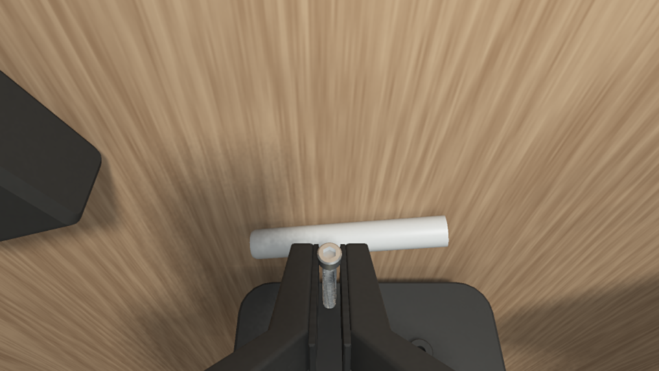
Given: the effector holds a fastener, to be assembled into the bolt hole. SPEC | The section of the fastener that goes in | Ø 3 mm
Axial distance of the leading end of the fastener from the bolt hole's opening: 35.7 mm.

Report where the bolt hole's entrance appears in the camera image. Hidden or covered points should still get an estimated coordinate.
(420, 351)
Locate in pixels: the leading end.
(329, 302)
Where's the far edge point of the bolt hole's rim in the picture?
(421, 346)
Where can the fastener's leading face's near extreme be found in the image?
(327, 308)
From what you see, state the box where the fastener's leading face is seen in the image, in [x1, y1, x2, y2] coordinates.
[323, 297, 335, 308]
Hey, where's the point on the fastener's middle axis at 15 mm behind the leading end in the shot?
(329, 276)
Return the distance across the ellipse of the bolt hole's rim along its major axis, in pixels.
12 px
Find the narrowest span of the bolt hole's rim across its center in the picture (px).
10 px
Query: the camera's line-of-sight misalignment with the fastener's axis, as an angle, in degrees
21°
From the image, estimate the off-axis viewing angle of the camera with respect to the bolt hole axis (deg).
19°
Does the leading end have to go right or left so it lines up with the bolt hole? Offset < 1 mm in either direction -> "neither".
Right
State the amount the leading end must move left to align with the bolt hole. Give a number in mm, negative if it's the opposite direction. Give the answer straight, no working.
-26.1
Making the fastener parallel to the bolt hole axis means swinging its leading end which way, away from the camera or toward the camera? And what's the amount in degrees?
0°
